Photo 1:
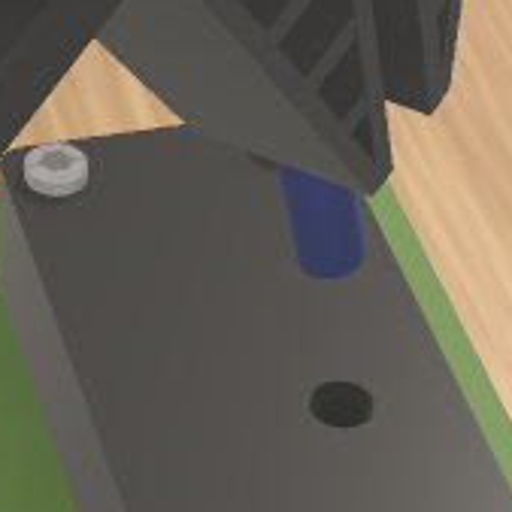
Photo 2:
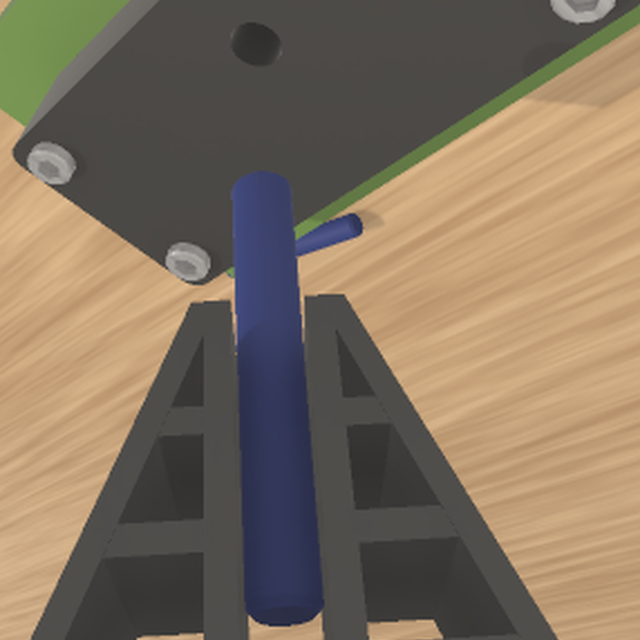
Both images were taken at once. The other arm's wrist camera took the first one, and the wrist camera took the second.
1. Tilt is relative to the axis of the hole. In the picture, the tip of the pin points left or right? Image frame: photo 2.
left
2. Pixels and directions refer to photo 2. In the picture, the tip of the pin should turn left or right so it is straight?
right
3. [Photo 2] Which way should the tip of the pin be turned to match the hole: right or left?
Right
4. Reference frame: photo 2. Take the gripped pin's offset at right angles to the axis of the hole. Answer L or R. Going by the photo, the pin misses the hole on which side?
R
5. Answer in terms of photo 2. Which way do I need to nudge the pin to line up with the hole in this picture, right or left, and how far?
Left, 6.1 mm
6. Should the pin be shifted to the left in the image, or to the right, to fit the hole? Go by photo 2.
It should be shifted to the left.
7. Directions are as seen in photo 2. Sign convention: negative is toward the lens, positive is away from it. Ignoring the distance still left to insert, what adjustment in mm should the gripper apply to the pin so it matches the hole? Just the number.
1.9
